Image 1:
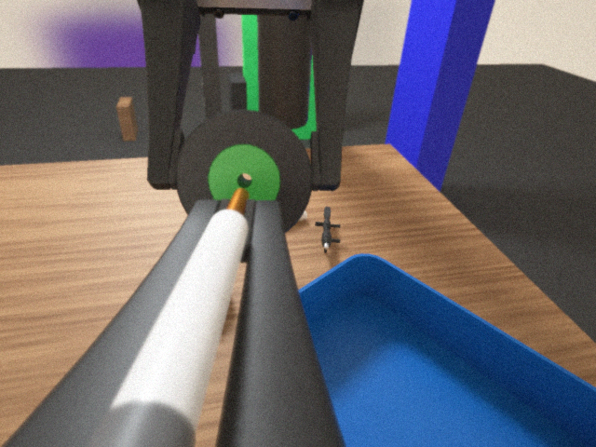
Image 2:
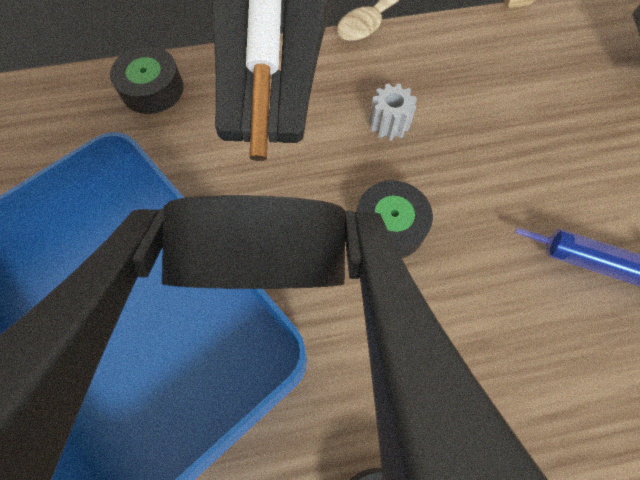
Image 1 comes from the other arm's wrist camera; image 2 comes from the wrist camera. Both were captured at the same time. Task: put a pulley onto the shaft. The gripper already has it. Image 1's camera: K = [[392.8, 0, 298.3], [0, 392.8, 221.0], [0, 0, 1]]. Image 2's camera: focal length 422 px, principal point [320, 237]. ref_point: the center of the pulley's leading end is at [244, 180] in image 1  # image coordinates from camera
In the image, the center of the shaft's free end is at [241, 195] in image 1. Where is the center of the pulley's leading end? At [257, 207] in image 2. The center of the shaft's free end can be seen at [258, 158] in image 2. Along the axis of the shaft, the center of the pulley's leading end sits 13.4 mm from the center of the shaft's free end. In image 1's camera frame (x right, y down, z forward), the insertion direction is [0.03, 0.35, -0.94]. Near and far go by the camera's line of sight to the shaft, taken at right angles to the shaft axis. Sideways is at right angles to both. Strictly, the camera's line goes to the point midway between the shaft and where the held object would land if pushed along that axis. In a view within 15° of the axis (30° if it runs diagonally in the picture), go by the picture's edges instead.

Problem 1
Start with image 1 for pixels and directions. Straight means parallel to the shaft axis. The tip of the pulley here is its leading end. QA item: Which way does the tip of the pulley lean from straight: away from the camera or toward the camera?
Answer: The tip leans 6° toward the camera.
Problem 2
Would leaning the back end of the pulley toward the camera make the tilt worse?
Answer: No
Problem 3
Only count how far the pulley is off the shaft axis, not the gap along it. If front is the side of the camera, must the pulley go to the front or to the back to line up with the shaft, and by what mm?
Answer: To the back, 0.6 mm.
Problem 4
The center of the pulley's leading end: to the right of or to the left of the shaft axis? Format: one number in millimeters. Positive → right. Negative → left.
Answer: -0.8
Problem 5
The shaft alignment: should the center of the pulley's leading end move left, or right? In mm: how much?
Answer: Right, 0.8 mm
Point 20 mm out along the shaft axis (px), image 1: [248, 178]
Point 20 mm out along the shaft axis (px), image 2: [254, 234]
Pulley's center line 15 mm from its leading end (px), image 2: [256, 267]
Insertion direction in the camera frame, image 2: [0.02, -0.99, 0.15]
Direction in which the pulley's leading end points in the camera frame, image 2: [0.01, -1.00, 0.05]
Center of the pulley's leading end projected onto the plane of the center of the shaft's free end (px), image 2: [259, 157]
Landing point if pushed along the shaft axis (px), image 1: [239, 192]
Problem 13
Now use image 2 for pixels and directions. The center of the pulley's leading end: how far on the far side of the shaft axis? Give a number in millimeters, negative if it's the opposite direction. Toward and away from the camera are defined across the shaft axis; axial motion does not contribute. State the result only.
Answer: -1.0
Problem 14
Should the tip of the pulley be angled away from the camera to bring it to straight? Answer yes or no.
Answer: yes
